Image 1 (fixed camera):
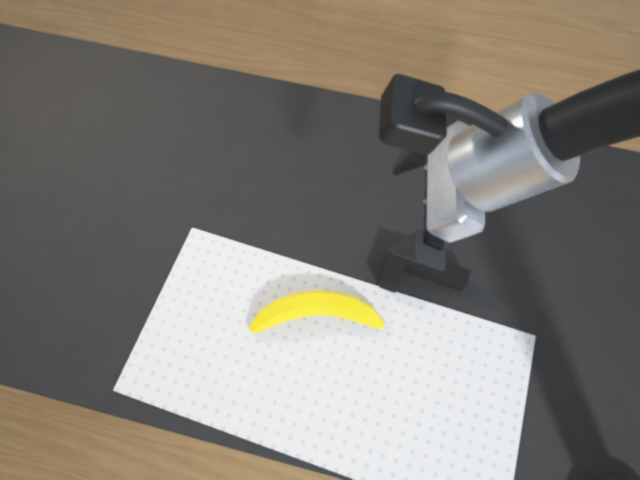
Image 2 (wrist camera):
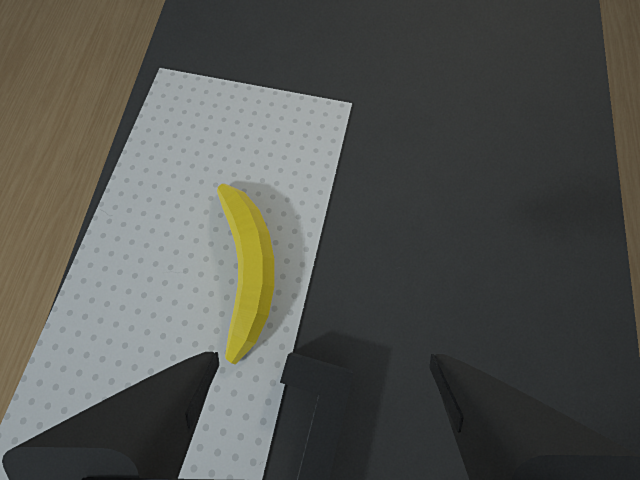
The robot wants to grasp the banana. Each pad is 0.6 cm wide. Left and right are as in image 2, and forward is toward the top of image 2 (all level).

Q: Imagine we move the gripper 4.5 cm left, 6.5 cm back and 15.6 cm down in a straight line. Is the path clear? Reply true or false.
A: false
